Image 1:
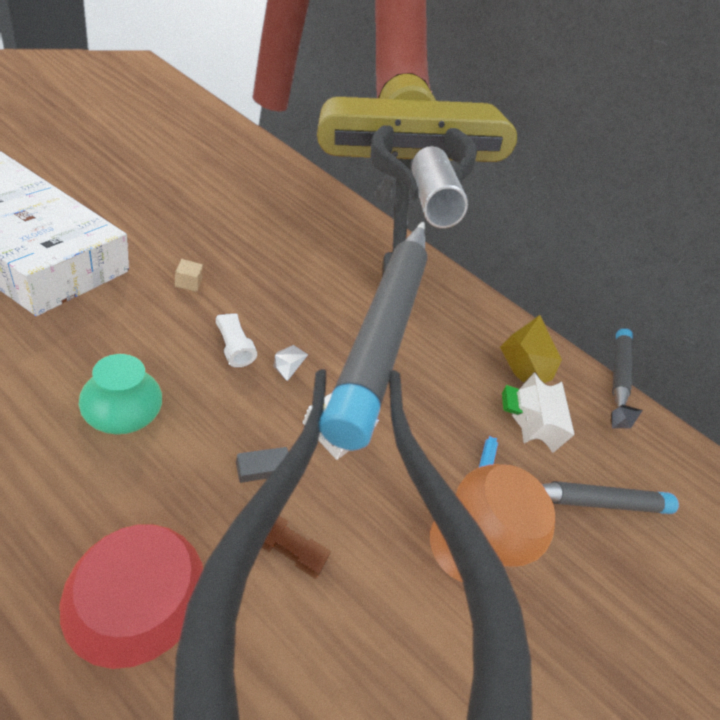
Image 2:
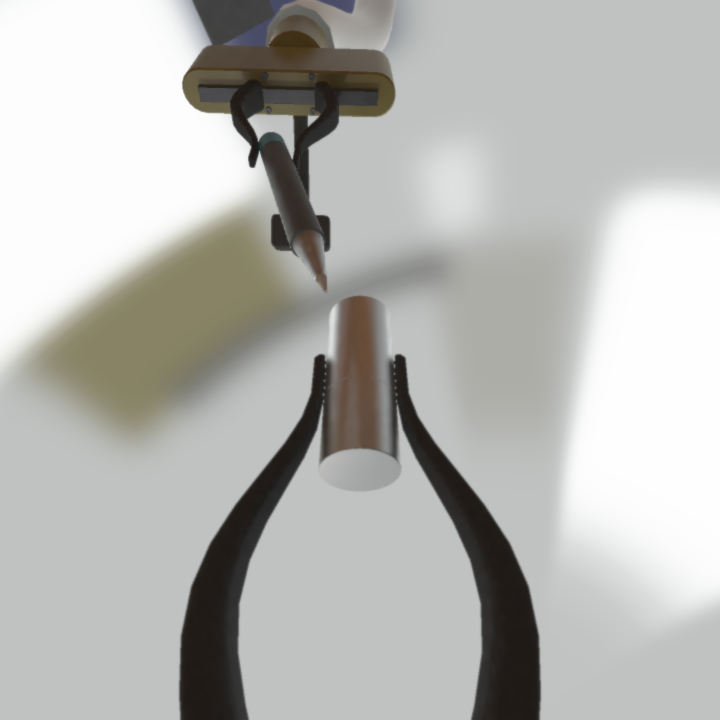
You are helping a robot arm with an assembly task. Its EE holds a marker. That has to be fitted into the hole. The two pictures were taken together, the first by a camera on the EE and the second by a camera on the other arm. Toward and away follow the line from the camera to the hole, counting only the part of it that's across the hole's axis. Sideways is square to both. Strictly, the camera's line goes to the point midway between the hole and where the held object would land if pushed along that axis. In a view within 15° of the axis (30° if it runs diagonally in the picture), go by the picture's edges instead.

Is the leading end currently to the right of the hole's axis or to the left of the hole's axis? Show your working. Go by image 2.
Leading end at (325, 291), hole at (359, 319)
Gap along the axis ≈ 13.2 mm
Pushed straight in, it lands at (324, 312)
Its miss has a component of 36.1 px to the left
Scale that way ≈ 2.53 px/mm
Offset = 36.1 / 2.53 = 14.3 mm
So: left

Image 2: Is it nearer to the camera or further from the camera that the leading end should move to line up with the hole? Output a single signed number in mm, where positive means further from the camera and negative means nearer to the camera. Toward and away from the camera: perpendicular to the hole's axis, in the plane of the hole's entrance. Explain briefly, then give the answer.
Image 2: leading end at (325, 291), hole at (359, 319)
Image 1: leading end at (422, 223), hole at (445, 207)
Let g be the gap along the axis, d the offset away from image 2's camera, and s the offset to the right in image 2
s ≈ -14.3 mm
In image 2 it looks 11.5 mm out along the axis: 0.65 g - 0.76 d - 0.05 s = 11.5
In image 1 it looks -14.2 mm across the axis (right is positive): 0.42 d + 0.91 s = -14.2
Solving: g = 13.3 mm, d = -2.8 mm
So: +2.8

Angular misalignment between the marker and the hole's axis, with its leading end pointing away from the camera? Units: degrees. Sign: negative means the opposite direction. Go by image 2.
+1
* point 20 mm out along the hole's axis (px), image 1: (451, 223)
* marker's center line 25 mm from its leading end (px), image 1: (414, 245)
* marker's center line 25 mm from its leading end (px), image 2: (313, 257)
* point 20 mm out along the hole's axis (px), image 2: (359, 289)
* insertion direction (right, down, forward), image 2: [0.00, 0.72, -0.70]
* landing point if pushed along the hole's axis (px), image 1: (419, 213)
